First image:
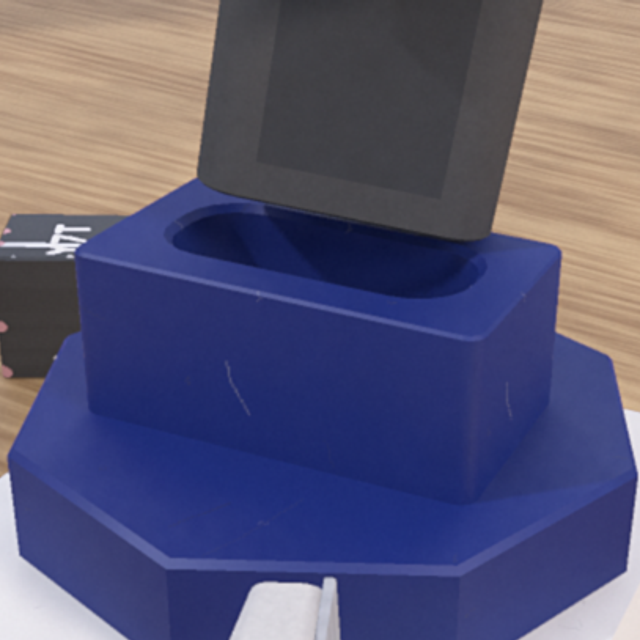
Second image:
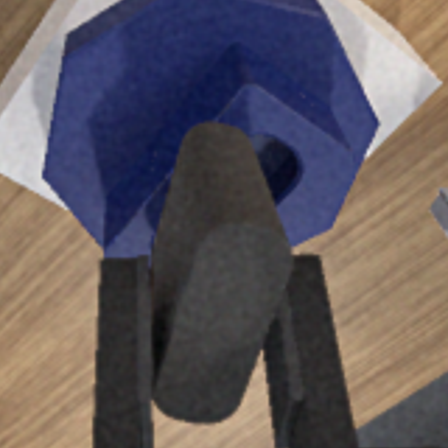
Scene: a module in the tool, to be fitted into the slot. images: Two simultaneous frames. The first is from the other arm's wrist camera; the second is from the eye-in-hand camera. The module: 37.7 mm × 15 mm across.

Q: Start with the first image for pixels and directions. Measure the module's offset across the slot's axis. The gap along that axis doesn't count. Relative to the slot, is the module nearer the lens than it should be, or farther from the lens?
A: Farther
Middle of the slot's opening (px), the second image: (224, 209)
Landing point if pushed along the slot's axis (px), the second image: (198, 195)
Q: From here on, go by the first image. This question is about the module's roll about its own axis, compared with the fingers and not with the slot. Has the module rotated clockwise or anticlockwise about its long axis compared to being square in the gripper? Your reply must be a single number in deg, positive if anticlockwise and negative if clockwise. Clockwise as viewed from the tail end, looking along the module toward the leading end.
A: -15
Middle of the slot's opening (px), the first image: (324, 247)
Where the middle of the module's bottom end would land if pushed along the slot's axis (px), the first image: (345, 228)
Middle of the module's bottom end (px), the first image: (345, 201)
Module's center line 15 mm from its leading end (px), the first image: (366, 86)
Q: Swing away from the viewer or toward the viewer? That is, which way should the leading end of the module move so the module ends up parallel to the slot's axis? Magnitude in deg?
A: Away, 3°
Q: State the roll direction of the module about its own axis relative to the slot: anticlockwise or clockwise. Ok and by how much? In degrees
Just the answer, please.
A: Anticlockwise, 22°
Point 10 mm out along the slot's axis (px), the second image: (229, 236)
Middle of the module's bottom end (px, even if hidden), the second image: (199, 205)
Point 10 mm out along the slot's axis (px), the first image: (324, 171)
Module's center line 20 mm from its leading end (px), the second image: (206, 248)
